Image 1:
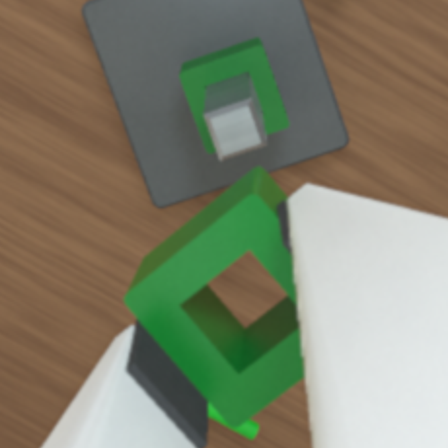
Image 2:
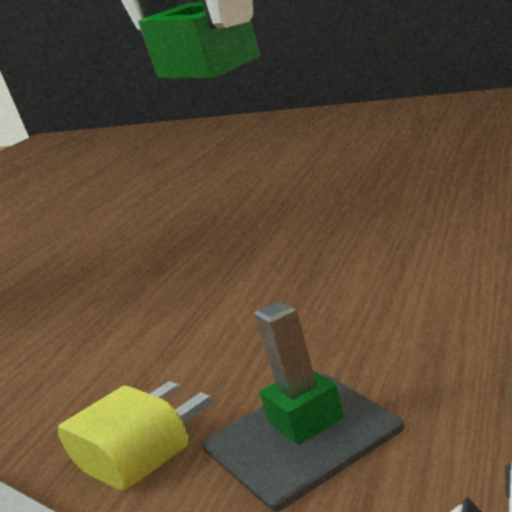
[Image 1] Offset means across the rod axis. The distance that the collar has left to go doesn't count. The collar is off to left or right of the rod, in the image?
Right
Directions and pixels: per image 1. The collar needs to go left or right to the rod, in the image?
Left
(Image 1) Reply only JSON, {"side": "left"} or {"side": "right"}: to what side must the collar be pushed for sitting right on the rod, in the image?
{"side": "left"}
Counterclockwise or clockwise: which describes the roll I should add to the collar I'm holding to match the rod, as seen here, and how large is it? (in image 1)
Clockwise, 21°.
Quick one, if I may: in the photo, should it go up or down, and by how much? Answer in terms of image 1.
Up, 1.7 mm
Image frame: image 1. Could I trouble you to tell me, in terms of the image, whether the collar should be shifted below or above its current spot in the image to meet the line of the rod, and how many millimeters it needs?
Above, 1.7 mm
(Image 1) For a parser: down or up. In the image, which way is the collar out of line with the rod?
down
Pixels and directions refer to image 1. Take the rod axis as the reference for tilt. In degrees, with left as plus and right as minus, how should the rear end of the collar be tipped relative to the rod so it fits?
-4°
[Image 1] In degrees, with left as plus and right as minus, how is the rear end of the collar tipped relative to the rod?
+4°
